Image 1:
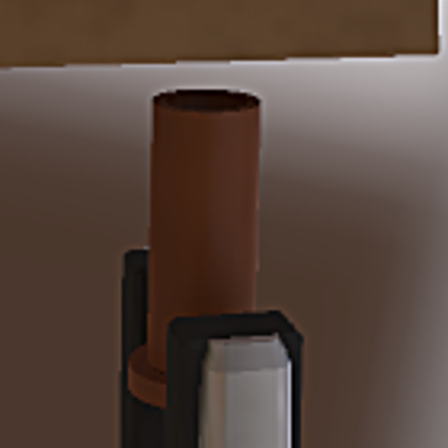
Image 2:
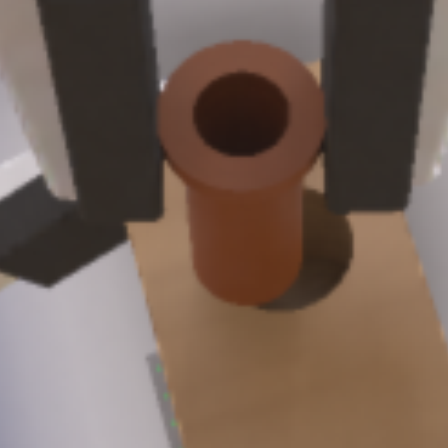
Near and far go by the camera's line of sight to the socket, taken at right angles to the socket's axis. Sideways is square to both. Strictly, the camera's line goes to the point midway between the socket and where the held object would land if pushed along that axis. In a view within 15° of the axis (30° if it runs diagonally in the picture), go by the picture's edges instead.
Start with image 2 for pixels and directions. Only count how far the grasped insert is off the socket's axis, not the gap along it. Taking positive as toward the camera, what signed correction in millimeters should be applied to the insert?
-1.2 mm

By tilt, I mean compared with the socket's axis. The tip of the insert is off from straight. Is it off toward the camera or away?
away

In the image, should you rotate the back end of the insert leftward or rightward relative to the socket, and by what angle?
Leftward, 8°

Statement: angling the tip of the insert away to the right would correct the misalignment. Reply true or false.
true

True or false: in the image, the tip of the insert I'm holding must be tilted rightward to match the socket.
True

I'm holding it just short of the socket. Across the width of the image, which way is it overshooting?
To the left.
